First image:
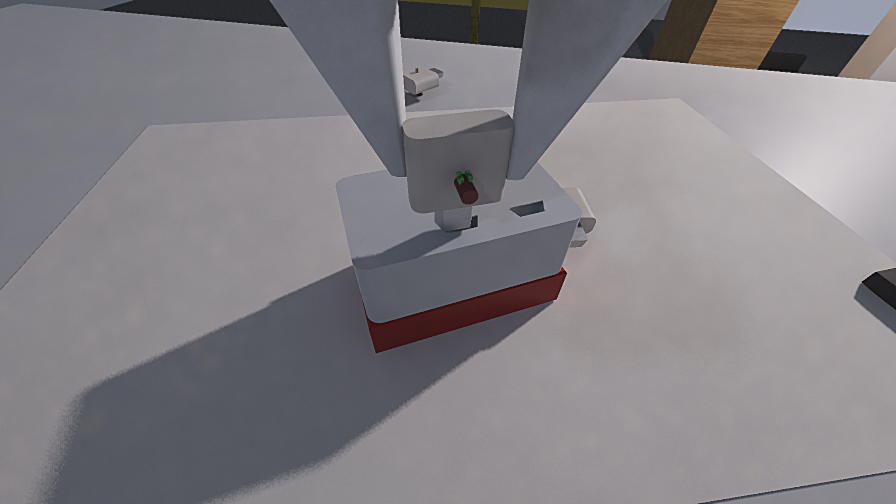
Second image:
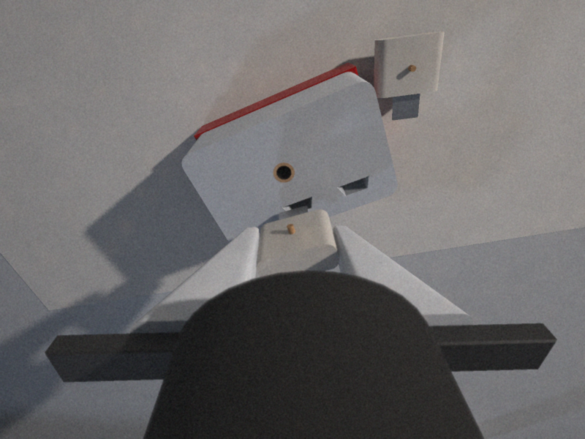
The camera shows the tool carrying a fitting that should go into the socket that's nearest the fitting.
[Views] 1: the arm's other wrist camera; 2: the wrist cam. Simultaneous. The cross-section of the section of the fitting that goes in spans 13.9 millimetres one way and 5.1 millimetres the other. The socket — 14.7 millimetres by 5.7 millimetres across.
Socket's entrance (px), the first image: (461, 224)
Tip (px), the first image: (455, 225)
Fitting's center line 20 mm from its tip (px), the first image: (456, 178)
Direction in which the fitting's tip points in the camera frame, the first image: [-0.01, 0.68, 0.73]
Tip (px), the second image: (294, 213)
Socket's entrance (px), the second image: (299, 207)
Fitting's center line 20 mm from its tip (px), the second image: (296, 236)
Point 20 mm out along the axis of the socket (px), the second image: (301, 230)
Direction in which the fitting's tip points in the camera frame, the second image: [-0.03, -0.52, 0.85]
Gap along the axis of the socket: 2 mm
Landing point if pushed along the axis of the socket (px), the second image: (294, 211)
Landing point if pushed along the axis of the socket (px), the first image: (454, 228)

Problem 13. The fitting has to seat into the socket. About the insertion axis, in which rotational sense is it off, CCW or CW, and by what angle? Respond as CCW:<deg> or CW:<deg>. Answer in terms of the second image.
CW:5.1

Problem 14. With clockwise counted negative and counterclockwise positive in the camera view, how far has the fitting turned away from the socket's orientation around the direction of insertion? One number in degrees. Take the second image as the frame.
-5.1°

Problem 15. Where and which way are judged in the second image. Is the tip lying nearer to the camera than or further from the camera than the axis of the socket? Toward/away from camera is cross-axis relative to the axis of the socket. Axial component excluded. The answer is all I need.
Further
